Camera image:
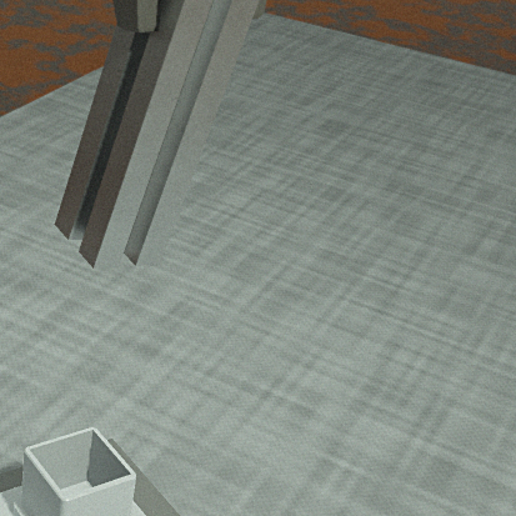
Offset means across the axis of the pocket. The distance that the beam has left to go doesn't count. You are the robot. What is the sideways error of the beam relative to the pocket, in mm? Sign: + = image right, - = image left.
+1.1 mm

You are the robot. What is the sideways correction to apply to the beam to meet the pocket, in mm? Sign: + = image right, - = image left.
-1.1 mm

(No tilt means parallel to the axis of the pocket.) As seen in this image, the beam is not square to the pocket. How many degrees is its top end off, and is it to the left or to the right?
11 degrees, to the right

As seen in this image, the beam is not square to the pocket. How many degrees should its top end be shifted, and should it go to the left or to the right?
11 degrees, to the left

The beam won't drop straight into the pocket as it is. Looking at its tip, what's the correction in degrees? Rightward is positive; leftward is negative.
+11°

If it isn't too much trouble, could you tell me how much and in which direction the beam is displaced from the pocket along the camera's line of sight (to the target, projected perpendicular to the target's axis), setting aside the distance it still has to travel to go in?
3.2 mm away from the camera

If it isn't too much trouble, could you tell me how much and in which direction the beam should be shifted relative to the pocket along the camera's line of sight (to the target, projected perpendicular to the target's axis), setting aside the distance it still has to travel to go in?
3.2 mm toward the camera

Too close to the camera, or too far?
Too far.
